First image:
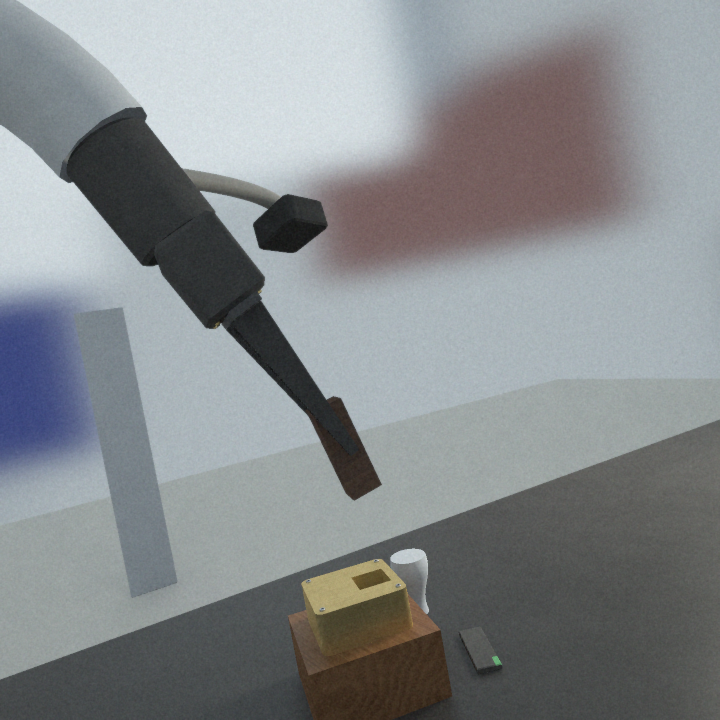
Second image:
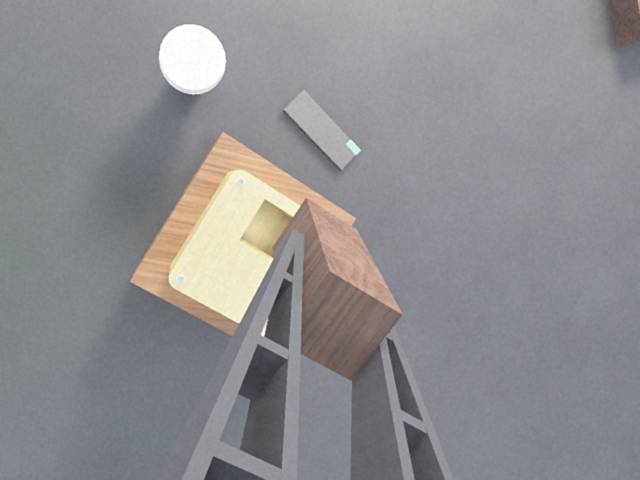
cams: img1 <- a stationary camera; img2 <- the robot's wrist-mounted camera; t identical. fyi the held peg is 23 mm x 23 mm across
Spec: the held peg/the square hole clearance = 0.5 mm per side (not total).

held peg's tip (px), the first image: [363, 489]
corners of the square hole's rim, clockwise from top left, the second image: [264, 198], [304, 223], [280, 264], [239, 240]
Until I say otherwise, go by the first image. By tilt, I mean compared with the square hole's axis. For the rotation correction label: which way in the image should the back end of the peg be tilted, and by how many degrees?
Right, 15°
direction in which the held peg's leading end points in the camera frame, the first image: [0.42, 0.90, 0.12]
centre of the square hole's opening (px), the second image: [272, 231]
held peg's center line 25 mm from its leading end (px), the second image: [321, 262]
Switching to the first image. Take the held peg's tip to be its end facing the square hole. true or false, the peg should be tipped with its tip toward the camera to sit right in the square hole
true
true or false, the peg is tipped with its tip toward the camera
false
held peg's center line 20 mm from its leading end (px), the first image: [352, 465]
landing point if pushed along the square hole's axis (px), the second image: [282, 223]
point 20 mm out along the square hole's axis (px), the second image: [279, 236]
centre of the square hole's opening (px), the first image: [370, 578]
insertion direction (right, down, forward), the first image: [0.18, 0.98, 0.05]
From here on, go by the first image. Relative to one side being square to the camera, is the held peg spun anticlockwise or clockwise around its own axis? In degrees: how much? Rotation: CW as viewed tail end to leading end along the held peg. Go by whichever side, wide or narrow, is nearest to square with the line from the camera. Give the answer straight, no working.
anticlockwise, 9°
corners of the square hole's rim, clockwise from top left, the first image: [351, 577], [381, 568], [391, 580], [359, 590]
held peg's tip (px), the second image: [314, 238]
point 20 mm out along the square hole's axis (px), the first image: [366, 552]
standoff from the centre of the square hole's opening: 66 mm
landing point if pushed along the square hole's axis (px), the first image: [379, 577]
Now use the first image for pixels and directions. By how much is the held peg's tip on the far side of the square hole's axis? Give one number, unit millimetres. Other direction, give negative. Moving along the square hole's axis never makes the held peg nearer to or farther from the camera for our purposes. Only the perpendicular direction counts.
-1
